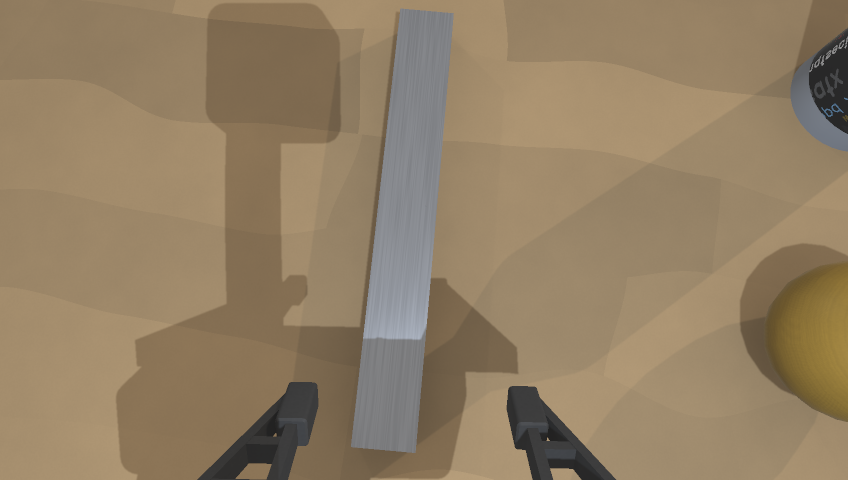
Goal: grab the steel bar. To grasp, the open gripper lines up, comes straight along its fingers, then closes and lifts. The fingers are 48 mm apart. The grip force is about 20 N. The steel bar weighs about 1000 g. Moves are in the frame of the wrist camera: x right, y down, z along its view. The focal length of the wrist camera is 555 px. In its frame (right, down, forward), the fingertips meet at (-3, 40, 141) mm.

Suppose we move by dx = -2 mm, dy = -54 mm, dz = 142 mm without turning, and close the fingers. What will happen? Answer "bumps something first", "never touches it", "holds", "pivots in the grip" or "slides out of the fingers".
holds

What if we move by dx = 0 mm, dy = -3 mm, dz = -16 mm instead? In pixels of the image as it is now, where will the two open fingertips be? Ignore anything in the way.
(304, 399) and (518, 403)

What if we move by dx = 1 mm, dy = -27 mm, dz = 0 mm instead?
(321, 287) and (509, 291)

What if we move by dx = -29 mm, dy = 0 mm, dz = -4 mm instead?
(200, 398) and (394, 402)
